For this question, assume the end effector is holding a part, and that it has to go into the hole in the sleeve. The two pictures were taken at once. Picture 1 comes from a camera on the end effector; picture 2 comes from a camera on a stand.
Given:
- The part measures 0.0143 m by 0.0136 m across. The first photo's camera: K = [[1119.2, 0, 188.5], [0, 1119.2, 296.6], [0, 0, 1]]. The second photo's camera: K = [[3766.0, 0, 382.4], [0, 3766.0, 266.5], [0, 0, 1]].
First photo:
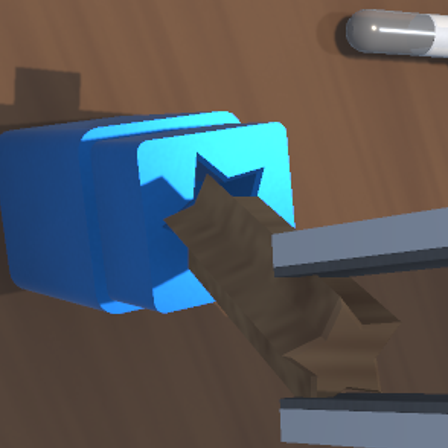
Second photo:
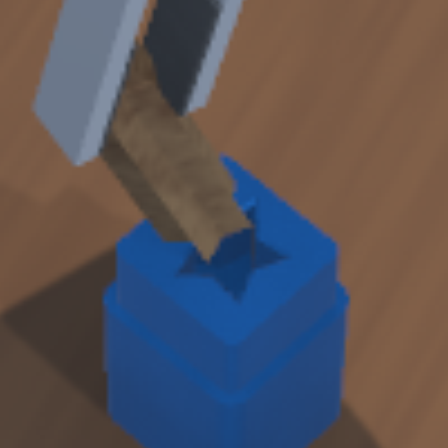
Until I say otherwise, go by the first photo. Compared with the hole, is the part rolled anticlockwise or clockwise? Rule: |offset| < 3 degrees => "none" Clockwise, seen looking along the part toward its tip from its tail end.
Clockwise

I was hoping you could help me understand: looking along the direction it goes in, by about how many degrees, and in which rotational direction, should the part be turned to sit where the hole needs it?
11° counterclockwise

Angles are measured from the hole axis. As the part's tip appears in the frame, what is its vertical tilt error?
Tip tilted up

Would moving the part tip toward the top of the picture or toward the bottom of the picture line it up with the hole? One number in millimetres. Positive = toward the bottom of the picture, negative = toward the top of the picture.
-1.0

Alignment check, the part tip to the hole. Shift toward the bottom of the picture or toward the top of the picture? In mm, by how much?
1.0 mm up

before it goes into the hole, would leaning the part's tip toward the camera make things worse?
no

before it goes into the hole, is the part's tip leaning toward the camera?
no

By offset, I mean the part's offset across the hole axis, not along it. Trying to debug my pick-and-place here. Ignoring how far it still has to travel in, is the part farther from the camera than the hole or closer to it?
Closer
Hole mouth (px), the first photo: (222, 215)
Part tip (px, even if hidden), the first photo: (211, 221)
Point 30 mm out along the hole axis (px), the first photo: (353, 228)
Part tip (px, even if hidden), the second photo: (208, 221)
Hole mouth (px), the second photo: (227, 248)
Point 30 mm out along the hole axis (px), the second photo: (229, 139)
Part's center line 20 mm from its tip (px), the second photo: (162, 157)
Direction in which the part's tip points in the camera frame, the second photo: [0.30, 0.47, 0.83]
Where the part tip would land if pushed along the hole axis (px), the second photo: (208, 233)
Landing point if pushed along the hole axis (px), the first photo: (199, 220)
